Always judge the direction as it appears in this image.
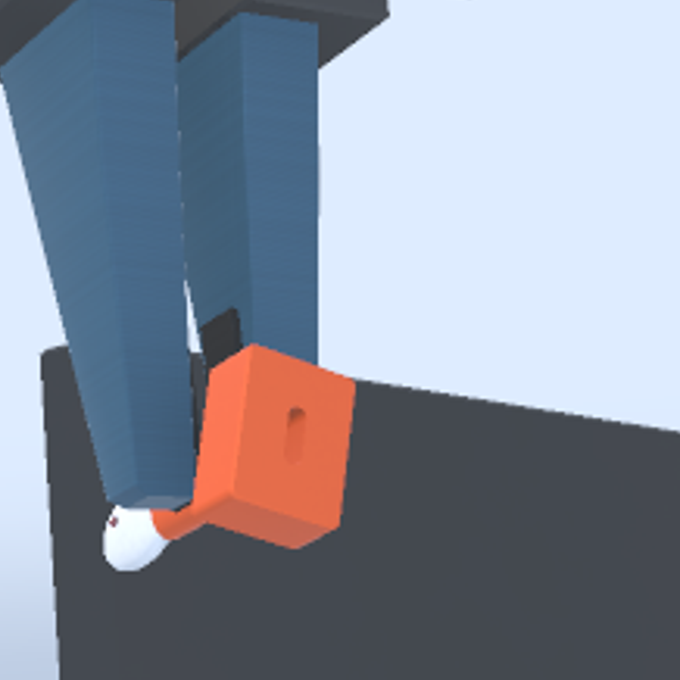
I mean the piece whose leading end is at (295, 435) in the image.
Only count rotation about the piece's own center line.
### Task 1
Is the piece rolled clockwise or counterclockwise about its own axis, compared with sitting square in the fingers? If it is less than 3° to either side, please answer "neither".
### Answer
clockwise
